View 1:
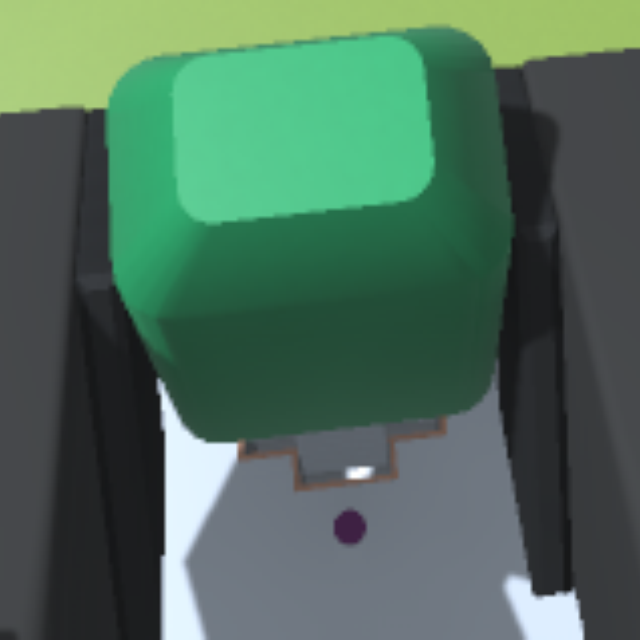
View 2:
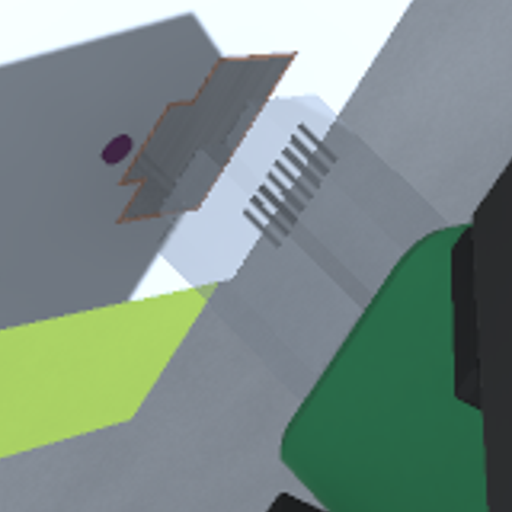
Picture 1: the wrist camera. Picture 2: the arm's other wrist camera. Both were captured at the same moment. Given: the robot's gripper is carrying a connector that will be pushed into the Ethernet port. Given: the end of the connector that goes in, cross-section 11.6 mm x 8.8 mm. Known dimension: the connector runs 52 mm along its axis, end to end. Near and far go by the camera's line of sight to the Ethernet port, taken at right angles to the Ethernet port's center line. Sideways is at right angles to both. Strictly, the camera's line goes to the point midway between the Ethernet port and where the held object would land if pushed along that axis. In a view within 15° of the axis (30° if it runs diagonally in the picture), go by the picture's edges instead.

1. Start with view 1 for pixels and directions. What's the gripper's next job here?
It's lined up and straight, so push it straight in.
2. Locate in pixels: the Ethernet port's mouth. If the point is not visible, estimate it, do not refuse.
(338, 381)
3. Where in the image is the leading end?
(338, 376)
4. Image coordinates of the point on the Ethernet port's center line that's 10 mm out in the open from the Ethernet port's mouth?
(331, 347)
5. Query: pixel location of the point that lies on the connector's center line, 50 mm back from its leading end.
(304, 139)
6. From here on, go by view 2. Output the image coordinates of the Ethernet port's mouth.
(208, 136)
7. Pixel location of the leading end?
(234, 167)
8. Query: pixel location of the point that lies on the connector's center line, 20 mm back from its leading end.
(451, 387)
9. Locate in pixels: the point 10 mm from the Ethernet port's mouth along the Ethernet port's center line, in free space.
(312, 239)
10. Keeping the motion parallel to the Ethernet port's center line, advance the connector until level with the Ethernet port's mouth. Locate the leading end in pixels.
(204, 138)
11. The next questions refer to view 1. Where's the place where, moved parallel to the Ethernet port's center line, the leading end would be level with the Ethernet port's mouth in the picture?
(340, 385)
